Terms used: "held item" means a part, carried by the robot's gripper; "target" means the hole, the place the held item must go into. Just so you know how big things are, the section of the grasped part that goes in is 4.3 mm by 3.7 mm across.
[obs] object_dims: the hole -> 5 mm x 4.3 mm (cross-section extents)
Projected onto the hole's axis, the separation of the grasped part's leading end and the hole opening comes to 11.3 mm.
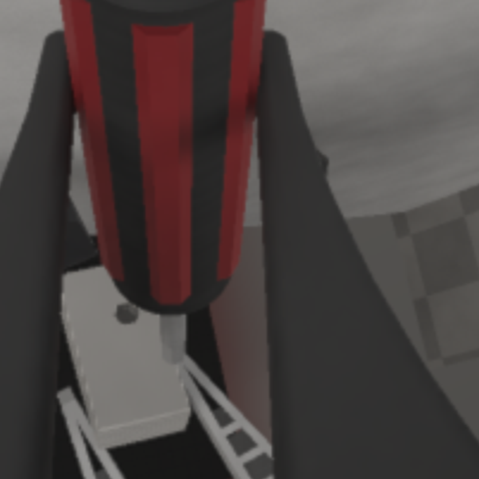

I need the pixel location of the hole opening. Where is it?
[126, 313]

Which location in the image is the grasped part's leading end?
[173, 354]

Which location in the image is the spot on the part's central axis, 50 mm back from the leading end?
[170, 240]

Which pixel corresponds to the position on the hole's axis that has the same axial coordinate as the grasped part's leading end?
[128, 292]

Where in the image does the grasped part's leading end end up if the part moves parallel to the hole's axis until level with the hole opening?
[169, 372]

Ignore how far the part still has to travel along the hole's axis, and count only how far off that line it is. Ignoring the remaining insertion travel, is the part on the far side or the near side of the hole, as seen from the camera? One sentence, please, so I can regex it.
It is on the near side.

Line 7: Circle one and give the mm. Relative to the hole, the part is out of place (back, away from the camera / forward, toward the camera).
Forward, toward the camera, 10.8 mm

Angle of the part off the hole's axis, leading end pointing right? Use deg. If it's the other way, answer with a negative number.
+4

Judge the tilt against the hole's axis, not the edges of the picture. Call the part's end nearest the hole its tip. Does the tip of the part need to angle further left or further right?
Further left

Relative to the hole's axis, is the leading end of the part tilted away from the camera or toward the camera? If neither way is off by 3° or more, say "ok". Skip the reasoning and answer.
ok

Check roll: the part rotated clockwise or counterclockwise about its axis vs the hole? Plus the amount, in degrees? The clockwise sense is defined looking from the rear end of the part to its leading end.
Unclear from this view: somewhere between 10° clockwise and 18° counterclockwise. I'd look again from closer, or from another side.
